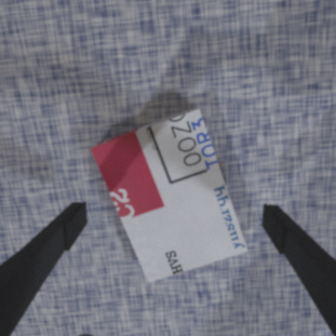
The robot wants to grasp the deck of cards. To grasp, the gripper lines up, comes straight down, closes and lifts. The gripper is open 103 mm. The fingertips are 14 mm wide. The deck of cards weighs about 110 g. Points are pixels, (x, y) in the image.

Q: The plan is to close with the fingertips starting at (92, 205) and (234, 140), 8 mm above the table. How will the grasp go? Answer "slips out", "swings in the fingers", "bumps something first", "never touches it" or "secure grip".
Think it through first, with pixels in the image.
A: Way in: clear.
The fingers overlap it by 11 mm from their tips.
Width at the pads: 70 mm
Once gripped, the pads press on it about 5° from head-on.
Weight: about 110 g
Center of mass: (172, 196), 17 mm horizontally from the middle of where it's gripped
The pads can hold that.
Answer: secure grip
